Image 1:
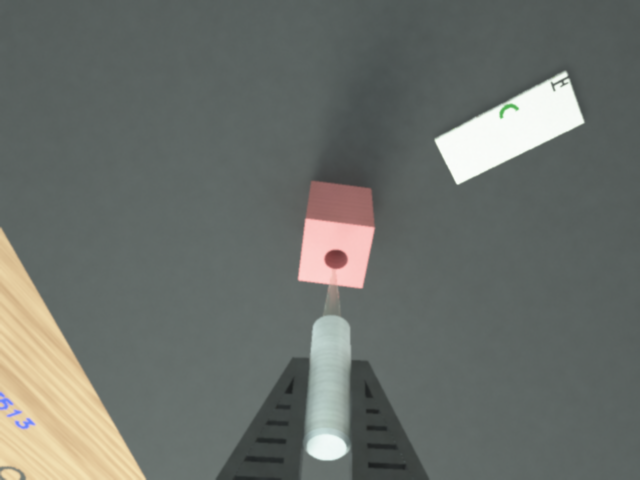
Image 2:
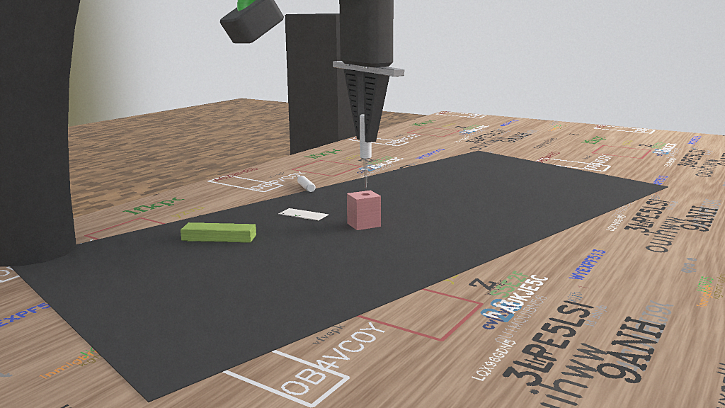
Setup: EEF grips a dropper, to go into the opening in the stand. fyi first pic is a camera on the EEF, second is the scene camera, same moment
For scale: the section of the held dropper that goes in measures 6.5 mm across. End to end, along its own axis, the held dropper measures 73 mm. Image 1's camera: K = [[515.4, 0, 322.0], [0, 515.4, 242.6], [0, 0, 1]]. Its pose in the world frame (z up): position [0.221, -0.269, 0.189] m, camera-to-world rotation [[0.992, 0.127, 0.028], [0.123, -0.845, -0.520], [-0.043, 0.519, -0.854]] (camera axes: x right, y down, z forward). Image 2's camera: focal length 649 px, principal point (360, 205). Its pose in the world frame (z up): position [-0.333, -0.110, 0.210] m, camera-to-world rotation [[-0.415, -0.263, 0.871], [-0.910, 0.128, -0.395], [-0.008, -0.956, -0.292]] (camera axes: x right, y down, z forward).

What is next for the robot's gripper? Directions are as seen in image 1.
It's lined up and straight, so slide it straight in.
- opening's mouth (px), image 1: (336, 259)
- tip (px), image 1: (334, 270)
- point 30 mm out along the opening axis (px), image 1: (334, 311)
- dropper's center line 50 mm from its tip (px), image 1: (329, 375)
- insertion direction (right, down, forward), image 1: [0.04, -0.52, 0.85]
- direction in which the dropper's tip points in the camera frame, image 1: [0.04, -0.52, 0.85]
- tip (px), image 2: (365, 187)
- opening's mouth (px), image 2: (365, 194)
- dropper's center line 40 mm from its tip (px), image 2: (365, 148)
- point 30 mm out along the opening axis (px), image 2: (365, 165)
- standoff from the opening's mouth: 6.7 mm
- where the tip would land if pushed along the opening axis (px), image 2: (365, 194)
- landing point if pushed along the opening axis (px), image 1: (334, 260)
